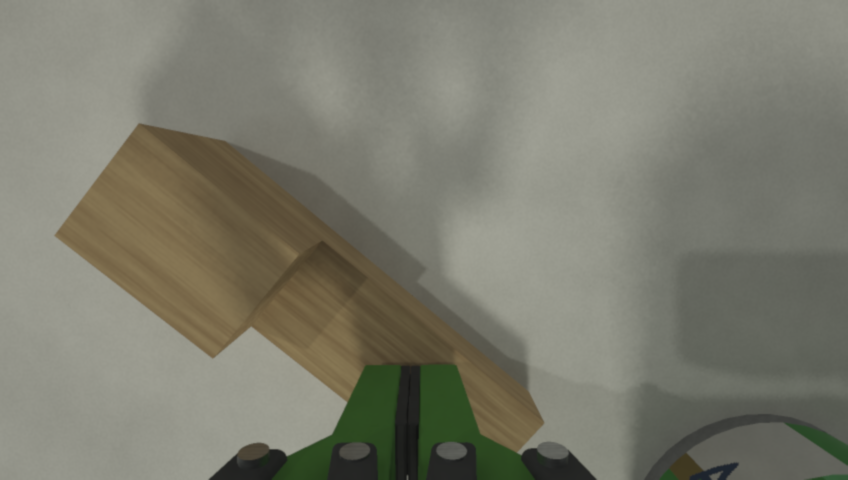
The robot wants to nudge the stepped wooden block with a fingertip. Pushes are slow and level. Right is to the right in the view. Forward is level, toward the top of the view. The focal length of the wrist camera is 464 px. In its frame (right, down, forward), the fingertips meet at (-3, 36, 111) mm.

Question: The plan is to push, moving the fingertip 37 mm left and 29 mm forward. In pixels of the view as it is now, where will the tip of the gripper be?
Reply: (251, 272)

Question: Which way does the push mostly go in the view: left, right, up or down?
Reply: left

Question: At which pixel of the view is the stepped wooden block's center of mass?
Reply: (309, 296)

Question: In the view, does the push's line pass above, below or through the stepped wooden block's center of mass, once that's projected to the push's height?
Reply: Through it

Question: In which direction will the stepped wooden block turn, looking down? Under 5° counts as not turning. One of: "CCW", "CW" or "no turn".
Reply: no turn
